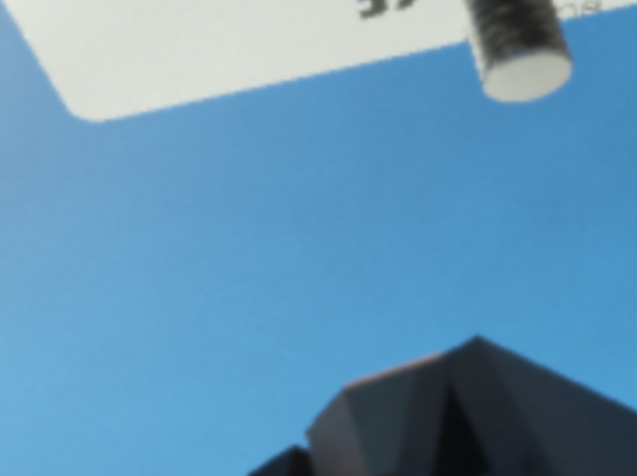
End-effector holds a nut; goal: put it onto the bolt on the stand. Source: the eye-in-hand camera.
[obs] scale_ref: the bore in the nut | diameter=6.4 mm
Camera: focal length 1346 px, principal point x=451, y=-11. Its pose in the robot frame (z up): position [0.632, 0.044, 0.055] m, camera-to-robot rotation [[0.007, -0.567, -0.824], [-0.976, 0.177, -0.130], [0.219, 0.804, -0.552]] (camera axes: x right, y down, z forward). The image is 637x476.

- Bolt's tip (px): x=528, y=78
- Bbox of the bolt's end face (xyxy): [484, 52, 573, 103]
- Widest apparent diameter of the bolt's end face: 93 px
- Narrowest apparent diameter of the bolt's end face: 45 px
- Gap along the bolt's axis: 17.2 mm
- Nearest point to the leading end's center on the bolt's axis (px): x=607, y=342
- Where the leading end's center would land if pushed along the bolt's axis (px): x=345, y=121
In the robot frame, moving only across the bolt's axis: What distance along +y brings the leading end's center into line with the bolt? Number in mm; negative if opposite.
-11.6
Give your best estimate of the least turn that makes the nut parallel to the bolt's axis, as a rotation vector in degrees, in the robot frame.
[-5, 0, 0]
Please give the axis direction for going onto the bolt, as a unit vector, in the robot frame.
[0.00, 0.00, -1.00]
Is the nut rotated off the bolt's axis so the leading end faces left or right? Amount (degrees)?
Left, 5°
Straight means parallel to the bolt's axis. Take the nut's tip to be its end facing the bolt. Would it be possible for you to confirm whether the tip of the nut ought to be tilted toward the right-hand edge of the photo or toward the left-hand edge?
It ought to be tilted toward the right-hand edge.
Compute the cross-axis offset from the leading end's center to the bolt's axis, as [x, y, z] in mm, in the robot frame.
[0.9, -11.6, 0.0]
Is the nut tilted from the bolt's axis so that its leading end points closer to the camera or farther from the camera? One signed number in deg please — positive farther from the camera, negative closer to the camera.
-1
